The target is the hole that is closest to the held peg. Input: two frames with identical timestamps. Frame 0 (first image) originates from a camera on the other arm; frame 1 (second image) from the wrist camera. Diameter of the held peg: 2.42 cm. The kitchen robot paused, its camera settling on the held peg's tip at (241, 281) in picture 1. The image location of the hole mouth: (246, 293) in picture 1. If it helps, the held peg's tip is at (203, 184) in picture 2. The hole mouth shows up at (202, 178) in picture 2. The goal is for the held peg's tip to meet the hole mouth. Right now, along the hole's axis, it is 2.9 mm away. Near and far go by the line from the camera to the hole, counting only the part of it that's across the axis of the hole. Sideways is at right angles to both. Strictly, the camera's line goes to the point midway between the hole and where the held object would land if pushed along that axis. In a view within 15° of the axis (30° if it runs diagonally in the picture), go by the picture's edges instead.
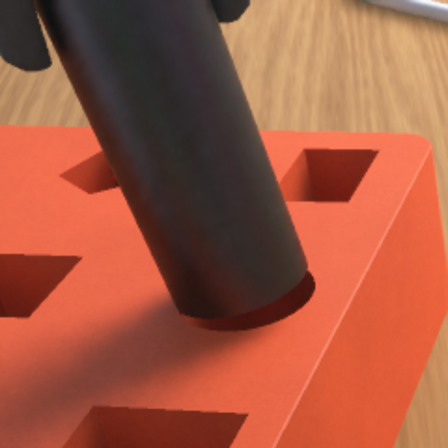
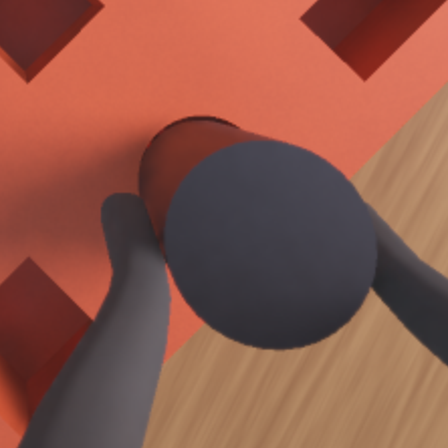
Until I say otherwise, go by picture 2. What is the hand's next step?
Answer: Tilt the held peg's back end 5° to the right and 6° toward the bottom of the picture, pivoting on its tip. Shift the held peg 0.05 cm to the right and 0.06 cm toward the top of the picture. Then push it straight in.
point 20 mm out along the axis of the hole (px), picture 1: (218, 189)
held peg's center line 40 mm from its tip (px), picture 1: (146, 54)
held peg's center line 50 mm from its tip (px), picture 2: (247, 224)
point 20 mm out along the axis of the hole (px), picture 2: (228, 202)
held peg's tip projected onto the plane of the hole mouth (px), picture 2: (199, 181)
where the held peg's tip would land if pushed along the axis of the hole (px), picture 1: (245, 295)
